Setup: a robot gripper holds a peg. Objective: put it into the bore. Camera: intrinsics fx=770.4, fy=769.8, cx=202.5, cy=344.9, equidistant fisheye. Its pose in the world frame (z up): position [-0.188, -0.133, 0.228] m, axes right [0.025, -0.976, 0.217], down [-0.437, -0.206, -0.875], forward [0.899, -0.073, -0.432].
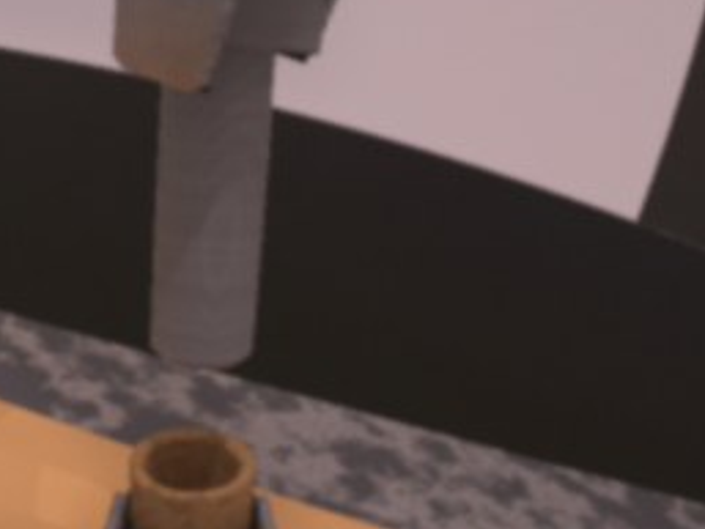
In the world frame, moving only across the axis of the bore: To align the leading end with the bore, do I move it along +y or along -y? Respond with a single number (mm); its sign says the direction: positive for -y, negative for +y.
-1.2

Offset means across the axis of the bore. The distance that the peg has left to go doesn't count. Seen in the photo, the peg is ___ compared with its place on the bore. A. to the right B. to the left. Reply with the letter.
A

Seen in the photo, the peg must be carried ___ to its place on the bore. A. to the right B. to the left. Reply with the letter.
B

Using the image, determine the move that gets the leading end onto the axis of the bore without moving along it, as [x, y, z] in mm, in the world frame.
[-2.3, 1.2, -0.2]

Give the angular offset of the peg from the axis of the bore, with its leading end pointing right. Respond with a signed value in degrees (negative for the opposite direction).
-2

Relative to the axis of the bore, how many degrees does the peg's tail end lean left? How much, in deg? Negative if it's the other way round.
-2

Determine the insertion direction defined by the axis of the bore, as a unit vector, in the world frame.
[0.00, -0.19, -0.98]

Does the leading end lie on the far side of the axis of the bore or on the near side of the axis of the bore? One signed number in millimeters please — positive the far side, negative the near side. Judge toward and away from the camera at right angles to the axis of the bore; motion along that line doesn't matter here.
+2.3

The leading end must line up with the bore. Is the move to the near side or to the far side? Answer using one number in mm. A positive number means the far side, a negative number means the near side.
-2.3

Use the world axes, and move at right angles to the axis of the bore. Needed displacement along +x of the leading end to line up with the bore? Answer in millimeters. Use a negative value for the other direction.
-2.3

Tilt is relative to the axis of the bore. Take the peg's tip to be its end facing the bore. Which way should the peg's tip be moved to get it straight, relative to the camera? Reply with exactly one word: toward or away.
away

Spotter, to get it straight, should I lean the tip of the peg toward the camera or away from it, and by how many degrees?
Away from the camera, 4°

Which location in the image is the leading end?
[200, 353]

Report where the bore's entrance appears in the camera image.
[191, 460]

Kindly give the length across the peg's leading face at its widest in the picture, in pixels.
81 px

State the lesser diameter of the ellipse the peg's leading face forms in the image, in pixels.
31 px

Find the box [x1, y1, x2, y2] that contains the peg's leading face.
[160, 338, 240, 370]

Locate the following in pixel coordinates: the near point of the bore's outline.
[191, 488]

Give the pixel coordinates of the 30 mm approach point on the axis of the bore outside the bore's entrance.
[194, 324]

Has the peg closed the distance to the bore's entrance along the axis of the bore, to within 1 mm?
no

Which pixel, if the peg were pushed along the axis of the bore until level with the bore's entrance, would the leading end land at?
[198, 453]

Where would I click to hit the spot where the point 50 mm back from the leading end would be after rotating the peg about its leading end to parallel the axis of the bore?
[207, 86]

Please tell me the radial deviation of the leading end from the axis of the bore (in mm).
2.6 mm
